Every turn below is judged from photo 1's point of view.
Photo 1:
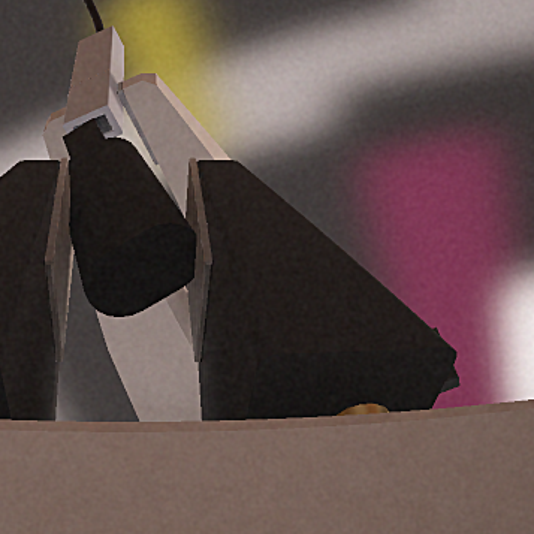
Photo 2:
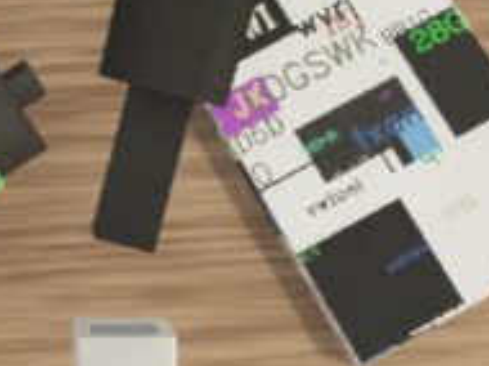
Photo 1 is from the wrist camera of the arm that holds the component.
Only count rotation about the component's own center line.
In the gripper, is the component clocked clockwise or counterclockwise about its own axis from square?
counterclockwise
